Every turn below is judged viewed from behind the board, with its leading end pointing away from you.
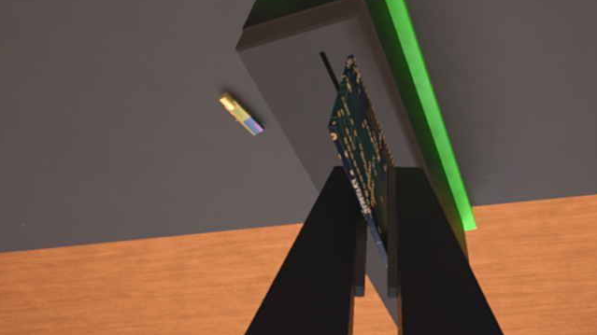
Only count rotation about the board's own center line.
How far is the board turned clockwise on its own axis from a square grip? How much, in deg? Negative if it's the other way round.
-20
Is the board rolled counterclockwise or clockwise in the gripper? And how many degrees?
Counterclockwise, 20 degrees
